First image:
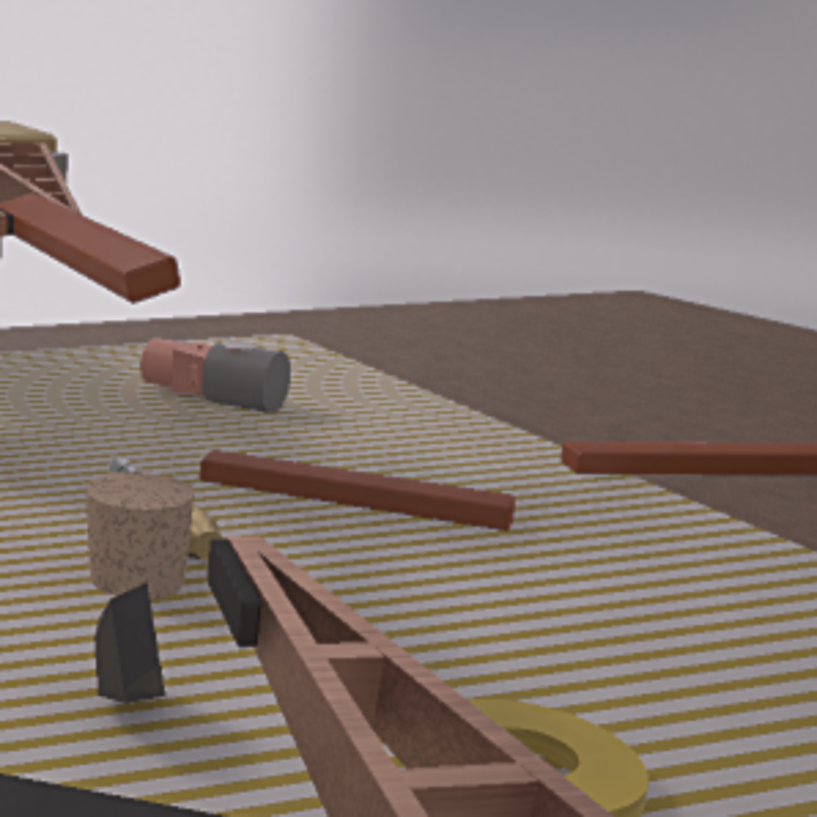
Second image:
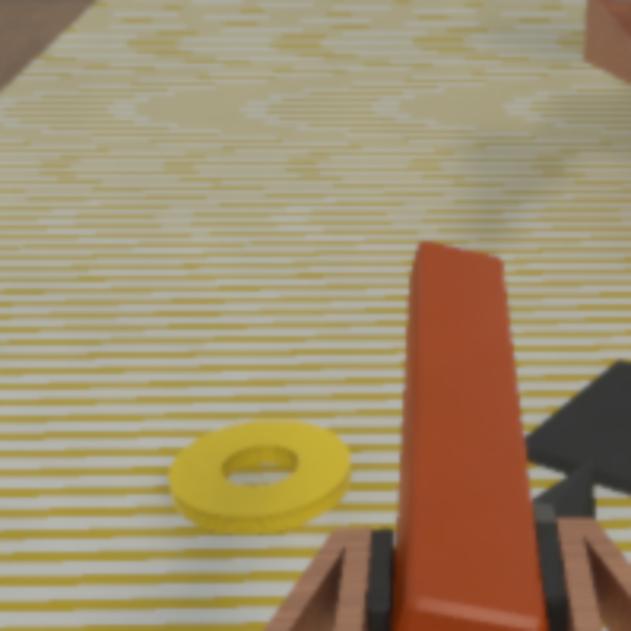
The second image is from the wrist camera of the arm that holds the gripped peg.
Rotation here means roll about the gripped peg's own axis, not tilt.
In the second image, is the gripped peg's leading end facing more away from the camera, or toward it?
Away

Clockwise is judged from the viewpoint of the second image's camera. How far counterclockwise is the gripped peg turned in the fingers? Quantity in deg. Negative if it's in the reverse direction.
-15.3

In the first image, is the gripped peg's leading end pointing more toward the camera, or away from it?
Toward

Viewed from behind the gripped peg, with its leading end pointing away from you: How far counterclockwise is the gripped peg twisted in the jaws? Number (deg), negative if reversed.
-15.3
